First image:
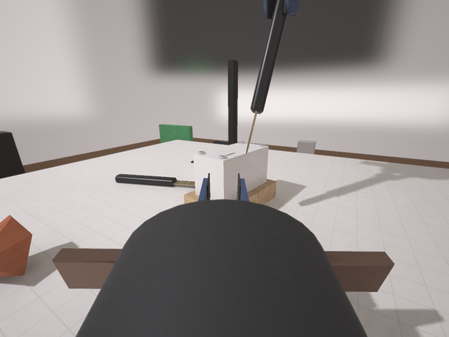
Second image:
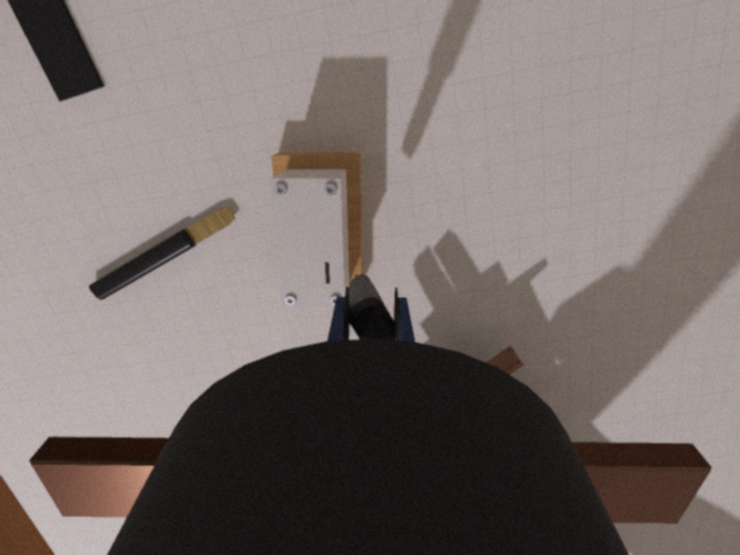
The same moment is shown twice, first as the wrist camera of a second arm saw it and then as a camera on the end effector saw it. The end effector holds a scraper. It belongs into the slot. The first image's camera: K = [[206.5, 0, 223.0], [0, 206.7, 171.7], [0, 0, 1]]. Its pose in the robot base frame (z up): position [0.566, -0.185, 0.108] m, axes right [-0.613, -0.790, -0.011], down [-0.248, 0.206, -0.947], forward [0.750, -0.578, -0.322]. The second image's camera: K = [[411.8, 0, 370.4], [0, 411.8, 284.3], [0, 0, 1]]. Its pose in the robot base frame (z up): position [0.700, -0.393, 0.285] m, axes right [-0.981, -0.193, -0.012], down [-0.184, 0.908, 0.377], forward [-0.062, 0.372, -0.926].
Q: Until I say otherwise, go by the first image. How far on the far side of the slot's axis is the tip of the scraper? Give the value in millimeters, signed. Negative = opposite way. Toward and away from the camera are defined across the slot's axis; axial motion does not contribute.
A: -15
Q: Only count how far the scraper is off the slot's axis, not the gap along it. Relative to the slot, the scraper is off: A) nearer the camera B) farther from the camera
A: A
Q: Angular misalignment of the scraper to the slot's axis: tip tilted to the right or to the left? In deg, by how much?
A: left, 13°
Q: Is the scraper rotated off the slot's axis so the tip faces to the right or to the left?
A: left
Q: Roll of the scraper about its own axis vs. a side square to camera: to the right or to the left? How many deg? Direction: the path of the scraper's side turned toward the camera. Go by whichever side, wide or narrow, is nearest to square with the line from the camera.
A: Unclear from this view: probably between 13° left and 19° right. I'd look again from closer, or from another side.
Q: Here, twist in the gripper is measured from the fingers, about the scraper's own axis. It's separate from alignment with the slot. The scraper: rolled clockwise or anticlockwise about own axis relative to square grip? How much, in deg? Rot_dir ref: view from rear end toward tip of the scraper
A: anticlockwise, 32°
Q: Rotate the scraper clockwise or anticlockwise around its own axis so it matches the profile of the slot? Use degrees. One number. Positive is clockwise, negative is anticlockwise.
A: 31
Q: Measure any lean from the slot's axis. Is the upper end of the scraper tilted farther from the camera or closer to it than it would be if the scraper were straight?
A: farther
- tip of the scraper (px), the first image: [246, 154]
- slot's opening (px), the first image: [231, 154]
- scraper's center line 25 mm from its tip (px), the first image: [253, 124]
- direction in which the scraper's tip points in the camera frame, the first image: [-0.22, 0.96, 0.15]
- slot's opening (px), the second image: [327, 273]
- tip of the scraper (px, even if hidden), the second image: [361, 282]
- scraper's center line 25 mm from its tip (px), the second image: [362, 286]
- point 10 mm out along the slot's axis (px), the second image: [325, 279]
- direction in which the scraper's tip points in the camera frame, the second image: [-0.05, -0.10, 0.99]
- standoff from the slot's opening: 4 mm
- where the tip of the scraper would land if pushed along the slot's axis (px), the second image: [361, 279]
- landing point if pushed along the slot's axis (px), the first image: [246, 158]
